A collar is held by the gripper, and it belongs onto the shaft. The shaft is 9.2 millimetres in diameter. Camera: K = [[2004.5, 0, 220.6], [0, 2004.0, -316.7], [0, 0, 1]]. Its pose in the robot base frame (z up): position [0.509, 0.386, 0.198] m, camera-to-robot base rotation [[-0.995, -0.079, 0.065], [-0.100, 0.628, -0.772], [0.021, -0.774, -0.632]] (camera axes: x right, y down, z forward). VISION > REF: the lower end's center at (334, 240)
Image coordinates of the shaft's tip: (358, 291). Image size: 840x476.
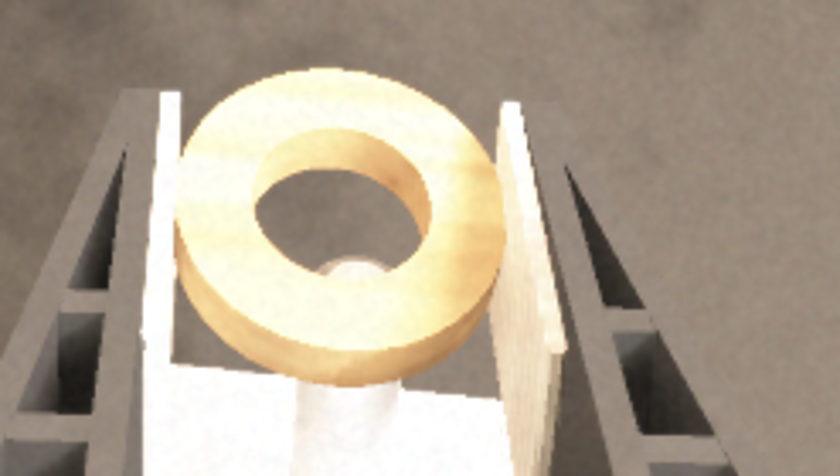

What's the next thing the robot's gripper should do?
Swing the collar's rear end 3.1° left, pivoting on its lower end. Move the collar 2.4 mm right and 4.3 mm away from the camera. Then push it straight on.
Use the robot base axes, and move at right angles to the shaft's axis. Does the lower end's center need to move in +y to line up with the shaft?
no
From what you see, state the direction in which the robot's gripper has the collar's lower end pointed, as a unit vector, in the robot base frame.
[0.05, 0.00, -1.00]
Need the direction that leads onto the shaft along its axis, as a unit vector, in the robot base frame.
[0.00, 0.00, -1.00]
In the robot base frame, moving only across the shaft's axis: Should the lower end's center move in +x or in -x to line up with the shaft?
-x
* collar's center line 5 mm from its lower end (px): (341, 202)
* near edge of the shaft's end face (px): (355, 322)
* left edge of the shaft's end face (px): (323, 287)
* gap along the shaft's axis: 12.7 mm
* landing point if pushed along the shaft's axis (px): (325, 332)
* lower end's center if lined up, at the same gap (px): (368, 199)
